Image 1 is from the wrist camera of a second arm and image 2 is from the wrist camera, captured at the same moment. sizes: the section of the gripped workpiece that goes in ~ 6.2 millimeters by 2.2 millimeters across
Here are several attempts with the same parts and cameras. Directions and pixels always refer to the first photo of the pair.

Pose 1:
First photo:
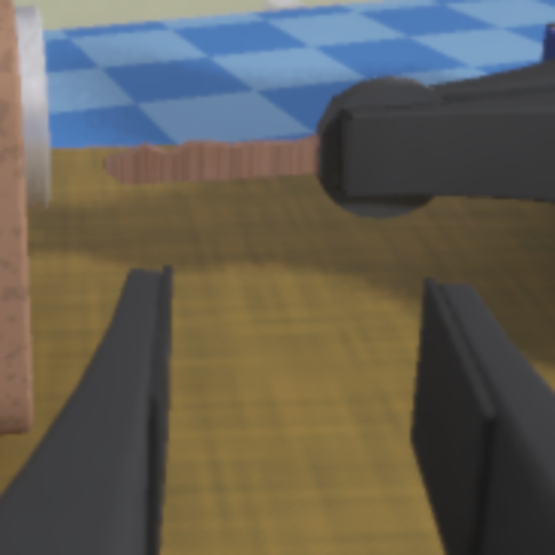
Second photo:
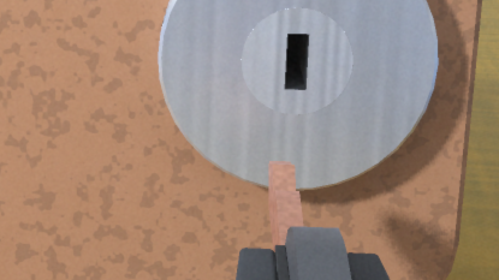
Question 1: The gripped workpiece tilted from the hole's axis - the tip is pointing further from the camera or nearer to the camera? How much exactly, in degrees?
0 degrees

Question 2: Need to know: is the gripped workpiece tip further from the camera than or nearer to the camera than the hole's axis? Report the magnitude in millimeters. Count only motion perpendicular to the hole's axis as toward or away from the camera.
1.5 mm further

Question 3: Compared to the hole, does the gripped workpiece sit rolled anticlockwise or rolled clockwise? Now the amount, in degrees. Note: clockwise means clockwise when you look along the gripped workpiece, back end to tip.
0 degrees

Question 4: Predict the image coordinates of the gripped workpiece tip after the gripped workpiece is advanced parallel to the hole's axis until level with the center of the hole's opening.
[44, 168]

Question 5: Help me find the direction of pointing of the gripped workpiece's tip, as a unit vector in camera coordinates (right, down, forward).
[-0.99, 0.05, -0.12]

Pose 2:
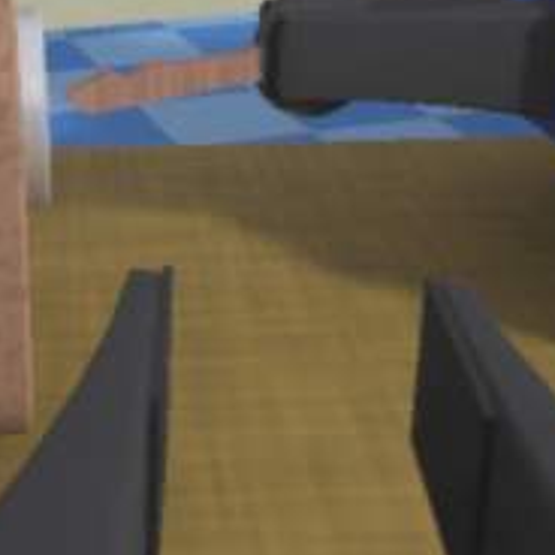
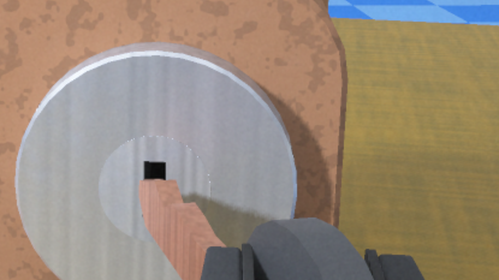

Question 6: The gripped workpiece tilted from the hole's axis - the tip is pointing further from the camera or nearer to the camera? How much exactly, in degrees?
16 degrees nearer

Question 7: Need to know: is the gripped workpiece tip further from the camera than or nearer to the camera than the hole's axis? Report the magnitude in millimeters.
0.8 mm nearer

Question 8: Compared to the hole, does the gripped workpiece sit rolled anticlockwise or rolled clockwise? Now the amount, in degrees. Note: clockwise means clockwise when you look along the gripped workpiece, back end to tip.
0 degrees

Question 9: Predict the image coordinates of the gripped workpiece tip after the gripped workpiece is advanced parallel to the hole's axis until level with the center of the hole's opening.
[41, 97]

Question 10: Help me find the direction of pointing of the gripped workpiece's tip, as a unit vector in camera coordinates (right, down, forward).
[-0.91, 0.17, -0.39]
